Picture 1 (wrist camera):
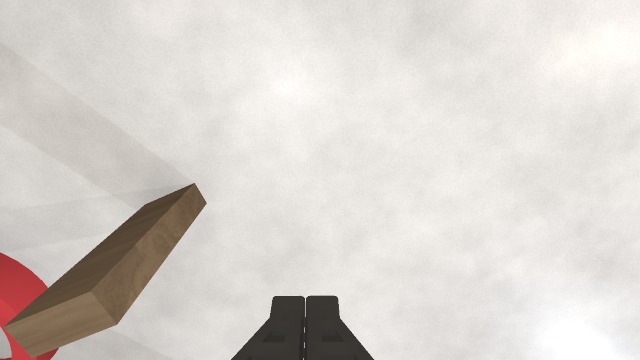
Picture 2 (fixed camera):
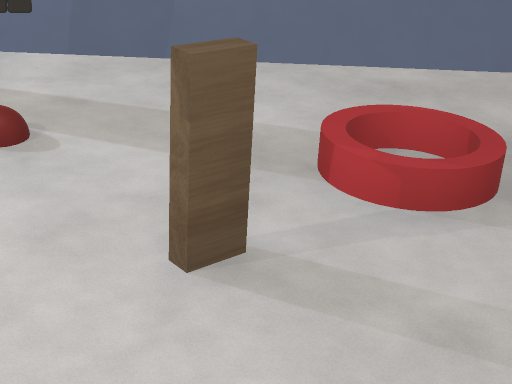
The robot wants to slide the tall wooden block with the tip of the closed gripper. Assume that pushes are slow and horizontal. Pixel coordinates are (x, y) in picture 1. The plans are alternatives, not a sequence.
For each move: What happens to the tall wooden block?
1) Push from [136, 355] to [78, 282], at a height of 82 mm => It starts to tip over.
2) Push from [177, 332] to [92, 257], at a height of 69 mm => It starts to tip over.
